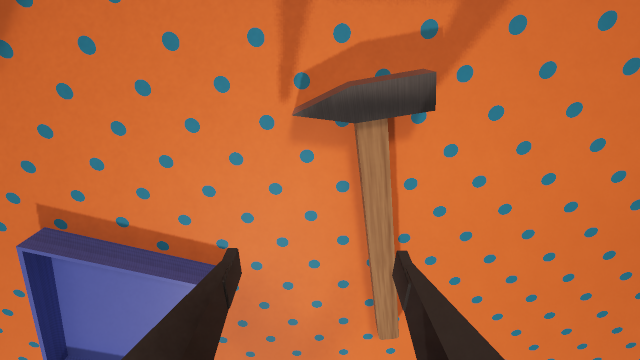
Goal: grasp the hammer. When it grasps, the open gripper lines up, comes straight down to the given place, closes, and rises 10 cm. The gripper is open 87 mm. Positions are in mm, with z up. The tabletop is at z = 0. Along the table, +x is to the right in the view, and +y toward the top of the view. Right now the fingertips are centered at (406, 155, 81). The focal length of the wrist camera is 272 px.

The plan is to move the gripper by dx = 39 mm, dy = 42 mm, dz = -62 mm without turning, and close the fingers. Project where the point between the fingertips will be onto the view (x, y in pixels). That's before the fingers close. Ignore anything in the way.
(373, 153)

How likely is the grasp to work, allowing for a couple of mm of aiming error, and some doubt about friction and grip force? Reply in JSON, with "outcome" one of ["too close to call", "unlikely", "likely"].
{"outcome": "too close to call"}

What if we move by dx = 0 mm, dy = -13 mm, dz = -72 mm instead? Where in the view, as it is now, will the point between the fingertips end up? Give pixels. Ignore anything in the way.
(318, 211)

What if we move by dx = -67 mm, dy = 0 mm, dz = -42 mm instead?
(223, 219)

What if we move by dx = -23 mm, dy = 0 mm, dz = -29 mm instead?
(283, 230)

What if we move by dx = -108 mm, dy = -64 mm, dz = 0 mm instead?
(156, 334)
